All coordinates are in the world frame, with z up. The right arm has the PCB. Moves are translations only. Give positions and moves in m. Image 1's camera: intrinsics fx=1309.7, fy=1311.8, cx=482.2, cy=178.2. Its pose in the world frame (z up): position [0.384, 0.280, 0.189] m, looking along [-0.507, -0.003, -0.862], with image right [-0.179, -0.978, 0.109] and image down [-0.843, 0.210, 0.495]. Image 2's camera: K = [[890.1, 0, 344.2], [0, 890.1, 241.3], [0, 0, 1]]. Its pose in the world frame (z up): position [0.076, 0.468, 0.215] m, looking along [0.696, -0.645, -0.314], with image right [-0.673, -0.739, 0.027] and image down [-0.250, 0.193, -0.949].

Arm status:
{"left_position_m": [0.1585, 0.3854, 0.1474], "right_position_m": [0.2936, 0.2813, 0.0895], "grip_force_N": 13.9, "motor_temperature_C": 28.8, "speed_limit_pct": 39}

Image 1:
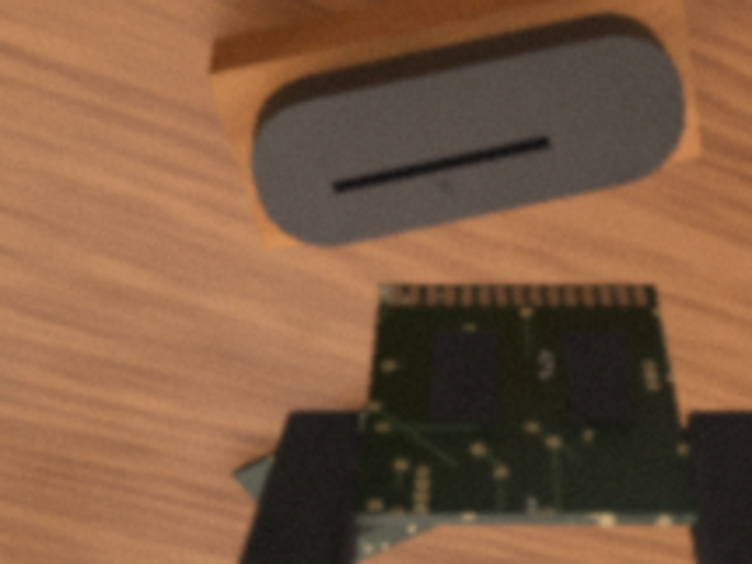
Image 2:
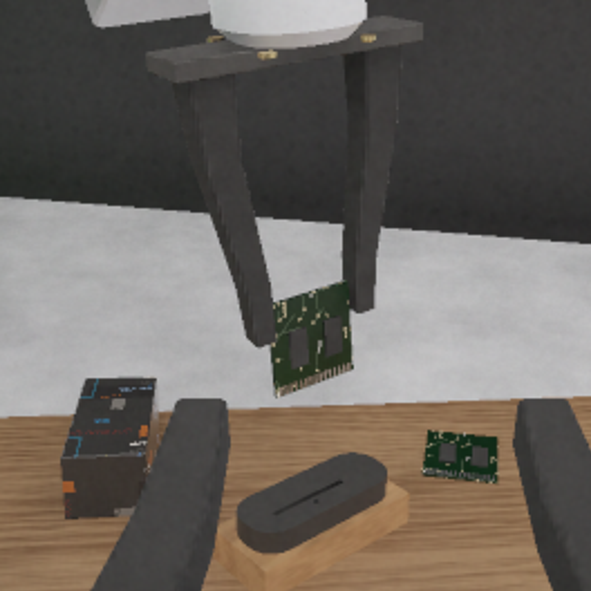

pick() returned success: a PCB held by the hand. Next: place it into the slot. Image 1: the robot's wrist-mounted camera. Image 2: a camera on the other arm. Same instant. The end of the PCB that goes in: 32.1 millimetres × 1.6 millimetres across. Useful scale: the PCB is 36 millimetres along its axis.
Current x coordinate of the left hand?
0.1585 m
